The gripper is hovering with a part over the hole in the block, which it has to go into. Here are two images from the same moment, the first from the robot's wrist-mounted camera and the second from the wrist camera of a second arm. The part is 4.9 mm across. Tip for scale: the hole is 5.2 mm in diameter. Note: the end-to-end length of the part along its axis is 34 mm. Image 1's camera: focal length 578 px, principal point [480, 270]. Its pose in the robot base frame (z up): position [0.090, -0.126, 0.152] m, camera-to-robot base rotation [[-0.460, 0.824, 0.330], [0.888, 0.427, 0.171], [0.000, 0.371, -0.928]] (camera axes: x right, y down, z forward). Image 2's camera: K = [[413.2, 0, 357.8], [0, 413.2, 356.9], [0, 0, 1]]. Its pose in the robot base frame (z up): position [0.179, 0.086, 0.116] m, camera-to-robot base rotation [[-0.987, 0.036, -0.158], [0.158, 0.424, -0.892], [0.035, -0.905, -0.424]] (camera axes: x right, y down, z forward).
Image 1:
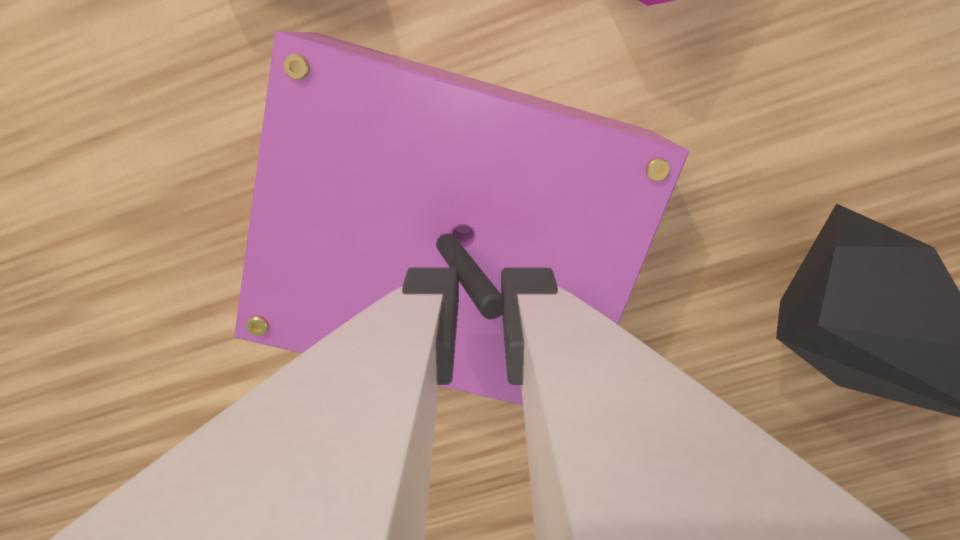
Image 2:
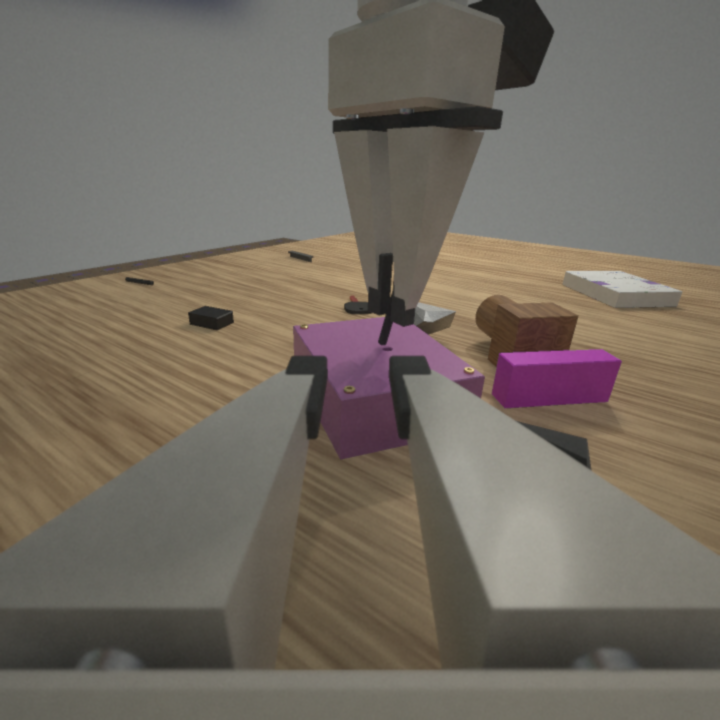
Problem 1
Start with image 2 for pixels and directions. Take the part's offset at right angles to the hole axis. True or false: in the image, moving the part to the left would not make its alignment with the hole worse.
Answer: False
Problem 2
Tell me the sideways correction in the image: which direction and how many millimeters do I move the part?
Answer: Right, 3.0 mm
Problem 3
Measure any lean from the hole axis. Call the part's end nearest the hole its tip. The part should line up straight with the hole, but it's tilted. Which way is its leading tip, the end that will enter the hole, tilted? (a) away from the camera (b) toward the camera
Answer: a
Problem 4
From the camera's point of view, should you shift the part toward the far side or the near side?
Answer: The near side
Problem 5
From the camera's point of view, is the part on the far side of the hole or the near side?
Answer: The far side
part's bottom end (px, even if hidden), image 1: [446, 242]
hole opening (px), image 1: [463, 237]
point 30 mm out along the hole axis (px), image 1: [458, 290]
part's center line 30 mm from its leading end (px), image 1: [487, 298]
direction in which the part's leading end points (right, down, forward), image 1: [-0.30, -0.37, 0.88]
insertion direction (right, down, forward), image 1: [0.00, -0.37, 0.93]
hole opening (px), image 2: [387, 348]
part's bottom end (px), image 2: [381, 343]
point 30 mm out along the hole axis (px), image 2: [391, 294]
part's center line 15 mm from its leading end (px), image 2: [388, 320]
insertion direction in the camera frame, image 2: [-0.04, 0.90, 0.42]
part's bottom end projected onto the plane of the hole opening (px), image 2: [381, 346]
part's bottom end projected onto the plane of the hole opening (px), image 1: [446, 240]
